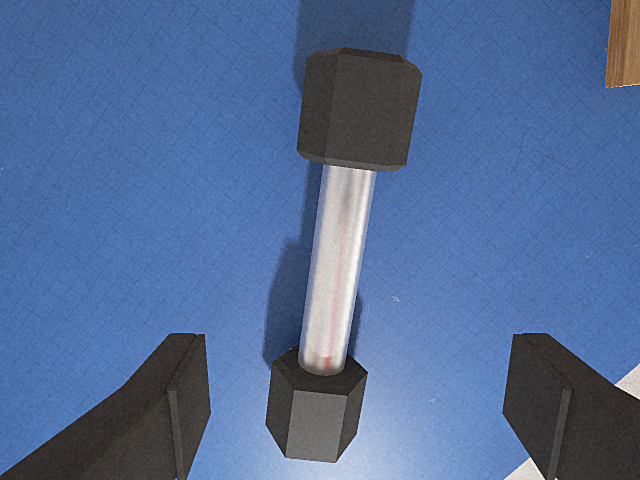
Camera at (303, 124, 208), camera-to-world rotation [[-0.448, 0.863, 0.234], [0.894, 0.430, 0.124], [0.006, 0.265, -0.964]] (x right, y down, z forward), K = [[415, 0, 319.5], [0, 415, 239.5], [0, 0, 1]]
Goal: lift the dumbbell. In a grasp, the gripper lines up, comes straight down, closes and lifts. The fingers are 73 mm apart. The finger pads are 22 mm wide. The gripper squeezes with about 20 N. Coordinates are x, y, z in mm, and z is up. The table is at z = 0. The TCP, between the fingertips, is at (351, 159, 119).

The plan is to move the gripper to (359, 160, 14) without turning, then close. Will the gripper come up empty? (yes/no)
no

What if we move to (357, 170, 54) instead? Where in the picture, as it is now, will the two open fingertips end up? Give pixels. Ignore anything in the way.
(268, 304) and (449, 304)

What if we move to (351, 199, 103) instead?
(348, 394) and (595, 394)

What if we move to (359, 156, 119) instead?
(182, 395) and (476, 394)

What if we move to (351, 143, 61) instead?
(208, 267) and (402, 267)
